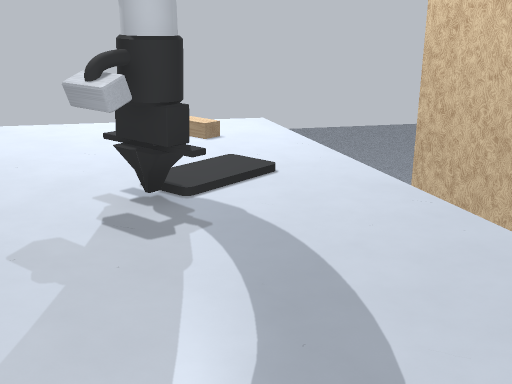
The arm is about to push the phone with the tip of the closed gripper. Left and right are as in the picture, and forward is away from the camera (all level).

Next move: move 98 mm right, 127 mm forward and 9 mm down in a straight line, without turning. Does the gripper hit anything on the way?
Yes
